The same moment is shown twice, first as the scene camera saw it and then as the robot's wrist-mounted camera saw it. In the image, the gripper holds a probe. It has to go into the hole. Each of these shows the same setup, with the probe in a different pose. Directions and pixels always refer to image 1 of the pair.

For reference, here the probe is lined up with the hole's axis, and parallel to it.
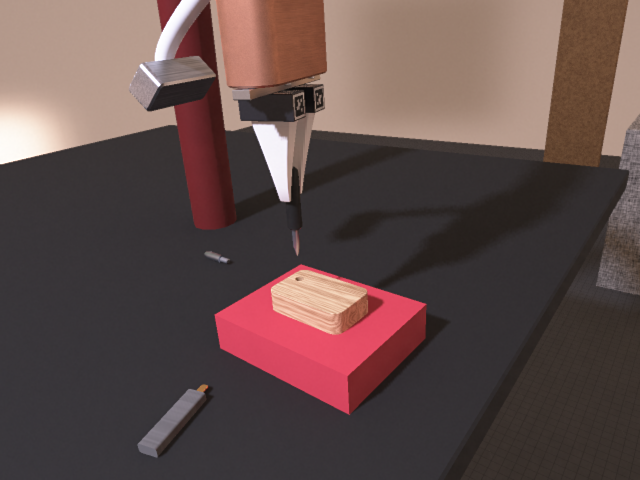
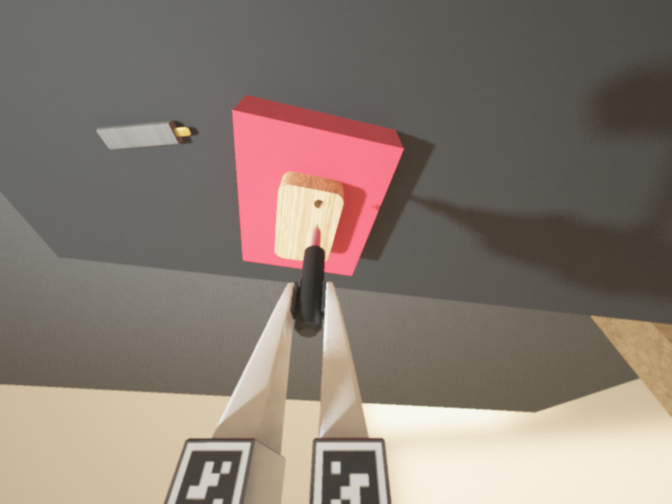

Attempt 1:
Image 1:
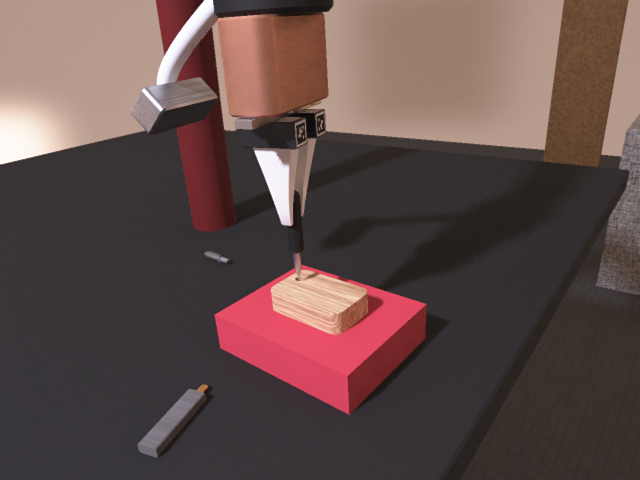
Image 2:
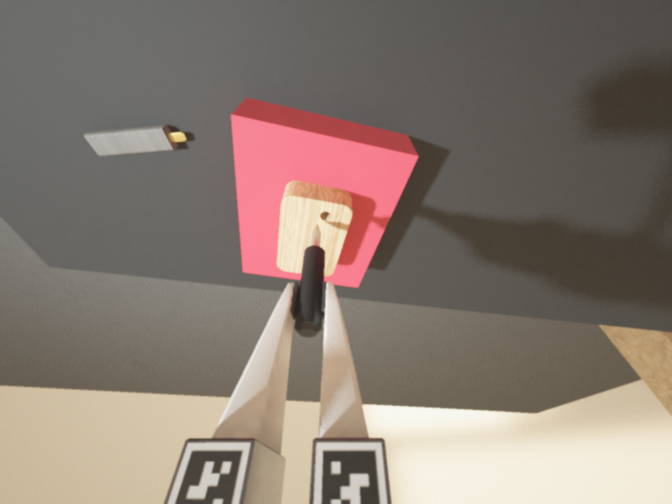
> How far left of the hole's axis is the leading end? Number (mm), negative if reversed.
0.4
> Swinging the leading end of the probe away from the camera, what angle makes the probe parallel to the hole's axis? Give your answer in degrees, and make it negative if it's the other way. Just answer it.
0
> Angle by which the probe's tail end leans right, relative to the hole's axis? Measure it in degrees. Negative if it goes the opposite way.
0
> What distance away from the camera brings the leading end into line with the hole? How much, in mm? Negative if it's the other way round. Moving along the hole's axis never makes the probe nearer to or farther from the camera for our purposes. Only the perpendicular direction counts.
5.5
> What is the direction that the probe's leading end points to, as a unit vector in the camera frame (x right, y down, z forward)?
[0.06, 0.91, 0.41]

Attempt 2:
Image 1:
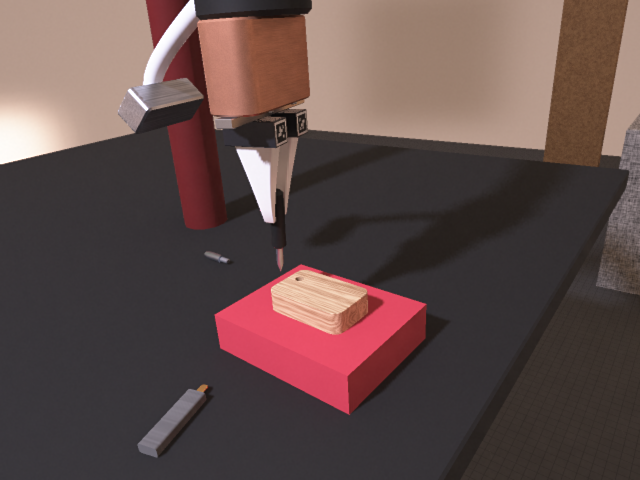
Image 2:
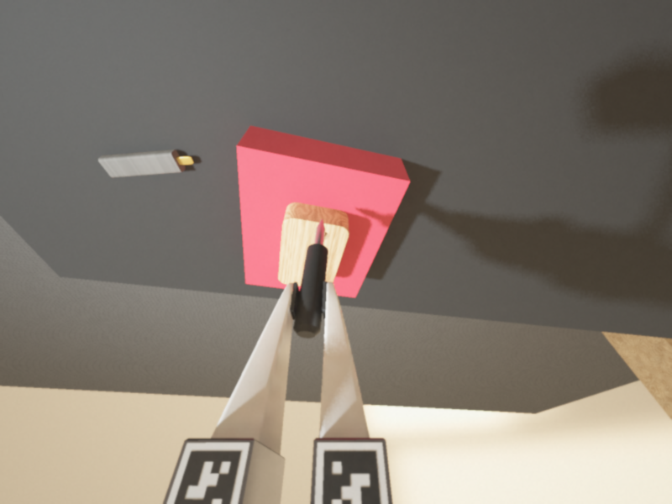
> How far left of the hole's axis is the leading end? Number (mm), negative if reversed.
14.2
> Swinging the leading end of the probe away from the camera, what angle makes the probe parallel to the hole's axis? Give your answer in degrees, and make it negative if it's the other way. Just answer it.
-5
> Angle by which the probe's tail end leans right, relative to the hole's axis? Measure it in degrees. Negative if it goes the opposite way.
2
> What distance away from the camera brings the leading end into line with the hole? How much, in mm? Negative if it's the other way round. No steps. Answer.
-8.5
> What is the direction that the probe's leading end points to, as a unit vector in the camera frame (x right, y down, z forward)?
[0.02, 0.87, 0.49]

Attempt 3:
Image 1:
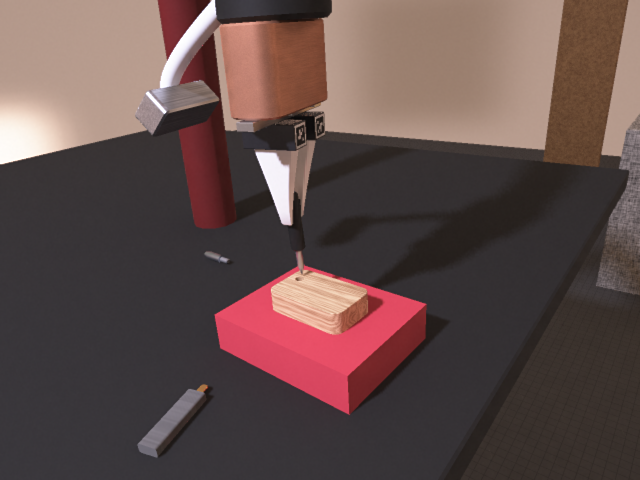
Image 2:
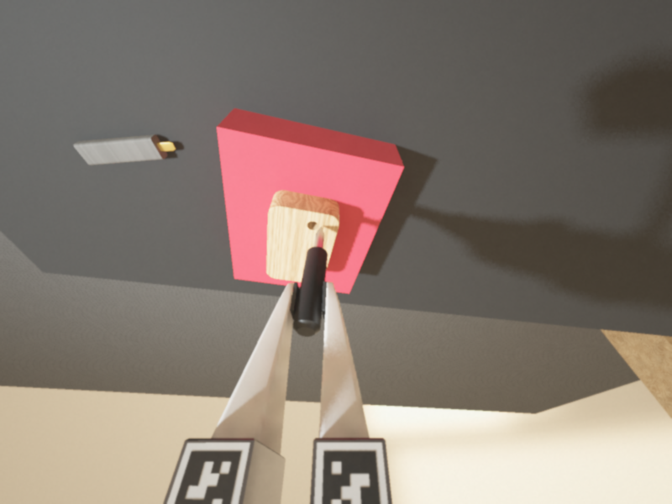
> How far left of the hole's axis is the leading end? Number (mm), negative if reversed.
-2.4
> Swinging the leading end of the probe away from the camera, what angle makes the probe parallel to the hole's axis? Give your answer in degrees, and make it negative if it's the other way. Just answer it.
-1
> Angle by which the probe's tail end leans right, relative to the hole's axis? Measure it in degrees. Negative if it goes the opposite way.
-3
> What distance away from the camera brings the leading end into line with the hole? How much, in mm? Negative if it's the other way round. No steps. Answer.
-4.7
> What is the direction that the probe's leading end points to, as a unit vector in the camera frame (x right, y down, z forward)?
[0.12, 0.90, 0.43]
